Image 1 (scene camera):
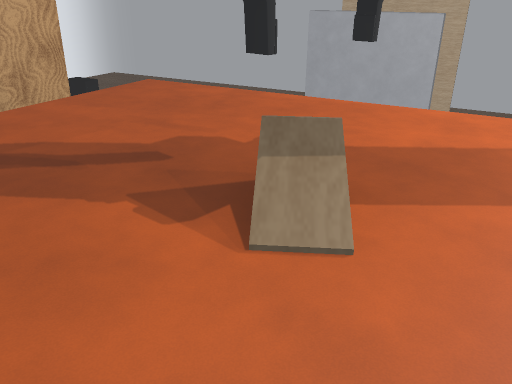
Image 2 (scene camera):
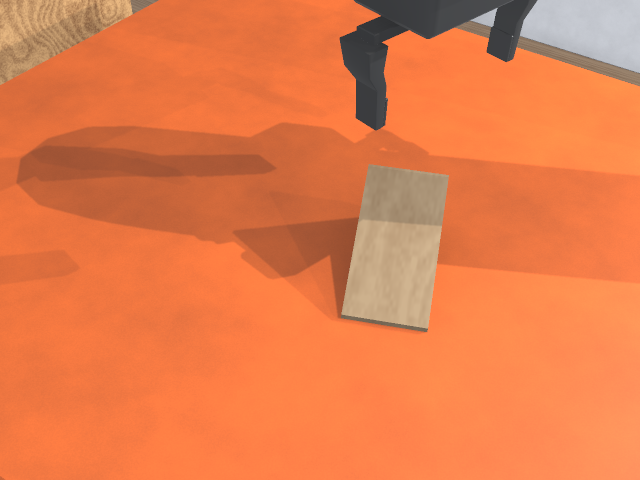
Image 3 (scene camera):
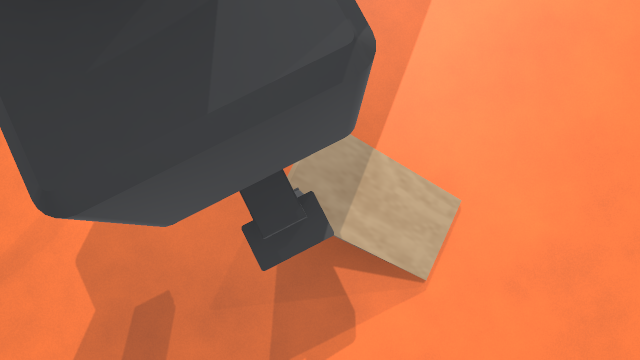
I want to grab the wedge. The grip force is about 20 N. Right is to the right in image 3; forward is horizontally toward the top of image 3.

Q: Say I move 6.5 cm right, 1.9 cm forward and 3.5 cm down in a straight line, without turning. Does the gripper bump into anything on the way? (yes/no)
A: no
